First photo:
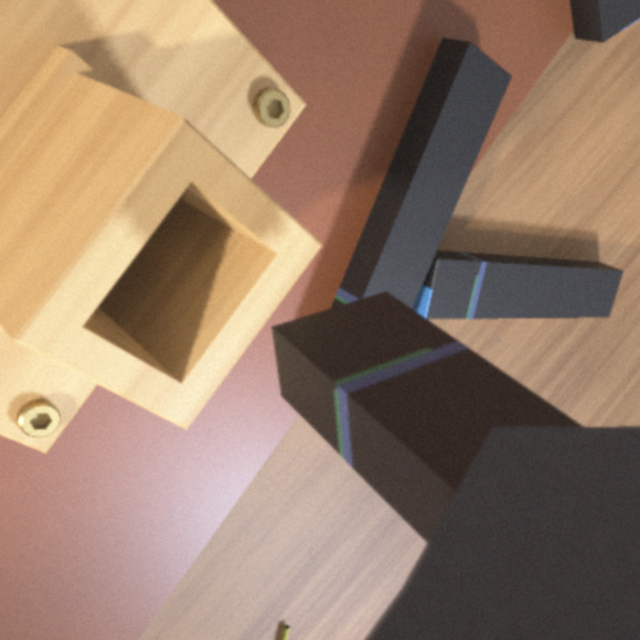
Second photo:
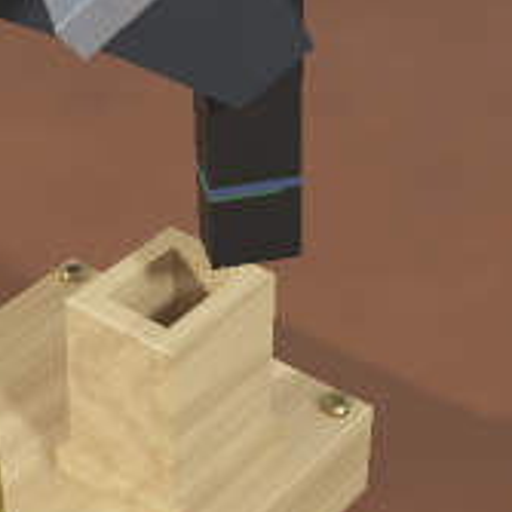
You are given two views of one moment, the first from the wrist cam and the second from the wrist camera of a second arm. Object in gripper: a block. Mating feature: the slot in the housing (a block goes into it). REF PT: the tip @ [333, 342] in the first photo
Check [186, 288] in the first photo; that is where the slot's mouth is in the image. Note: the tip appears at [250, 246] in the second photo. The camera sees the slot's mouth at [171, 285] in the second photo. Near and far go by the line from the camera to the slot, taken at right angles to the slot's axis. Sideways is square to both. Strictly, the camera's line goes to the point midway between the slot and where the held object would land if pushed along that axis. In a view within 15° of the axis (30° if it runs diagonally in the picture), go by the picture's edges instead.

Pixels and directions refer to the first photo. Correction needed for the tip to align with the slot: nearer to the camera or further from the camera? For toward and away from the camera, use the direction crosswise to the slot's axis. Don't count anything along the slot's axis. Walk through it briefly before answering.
The first photo: tip at [333, 342], slot at [186, 288]
The second photo: tip at [250, 246], slot at [171, 285]
Let g be the gap along the axis, d the offset away from the first photo's camera, and s the offset downward in the first photo
s ≈ -4.8 mm
In the first photo it looks 17.6 mm out along the axis: 0.49 g + 0.87 d + 0.04 s = 17.6
In the second photo it looks 7.1 mm out along the axis: 0.8 g - 0.35 d - 0.48 s = 7.1
Solving: g = 12.0 mm, d = 13.7 mm
Answer: Nearer

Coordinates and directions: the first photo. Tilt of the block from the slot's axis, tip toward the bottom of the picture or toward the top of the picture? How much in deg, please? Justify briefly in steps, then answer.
Tip at [333, 342]
20 mm back along its center line: [424, 418]
If it were straight, that would be at [432, 407]
The difference has a component of 13.7 px toward the bottom of the picture
At about 9.12 px/mm, that's 13.7 / 9.12 = 1.5 mm
Its tail end leans asin(1.5 / 20) = 4° that way, so its tip points toward the top of the picture
Answer: Up, 4°

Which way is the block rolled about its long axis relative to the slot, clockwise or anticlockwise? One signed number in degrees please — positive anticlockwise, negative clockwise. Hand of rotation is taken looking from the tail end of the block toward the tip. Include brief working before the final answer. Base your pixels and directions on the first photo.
Across its tip, its midline runs from [275, 361] to [386, 324]
Matched to the slot, that would run from [293, 391] to [372, 292]
So it's rolled about 40° clockwise
Answer: -40

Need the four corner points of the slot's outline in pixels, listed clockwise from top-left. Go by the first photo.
[191, 181], [277, 253], [181, 383], [81, 327]

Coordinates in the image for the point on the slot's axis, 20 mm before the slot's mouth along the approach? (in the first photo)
[266, 346]

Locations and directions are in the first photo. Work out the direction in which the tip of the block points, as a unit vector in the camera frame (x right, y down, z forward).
[-0.60, -0.48, 0.64]

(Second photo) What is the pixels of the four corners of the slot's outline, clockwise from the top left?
[103, 296], [173, 245], [237, 274], [167, 328]

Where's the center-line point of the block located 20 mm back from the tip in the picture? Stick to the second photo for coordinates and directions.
[248, 154]

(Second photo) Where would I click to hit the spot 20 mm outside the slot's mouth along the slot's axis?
[171, 194]

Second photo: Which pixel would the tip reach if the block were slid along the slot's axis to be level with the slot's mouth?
[248, 301]

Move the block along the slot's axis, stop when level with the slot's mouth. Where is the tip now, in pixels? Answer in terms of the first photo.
[285, 310]

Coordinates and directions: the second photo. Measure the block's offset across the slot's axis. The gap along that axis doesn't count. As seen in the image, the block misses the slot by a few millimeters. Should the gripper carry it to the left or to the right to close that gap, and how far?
To the left, 14.0 mm

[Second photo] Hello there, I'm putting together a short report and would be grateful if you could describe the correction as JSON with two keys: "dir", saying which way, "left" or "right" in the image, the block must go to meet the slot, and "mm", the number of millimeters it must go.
{"dir": "left", "mm": 14.0}
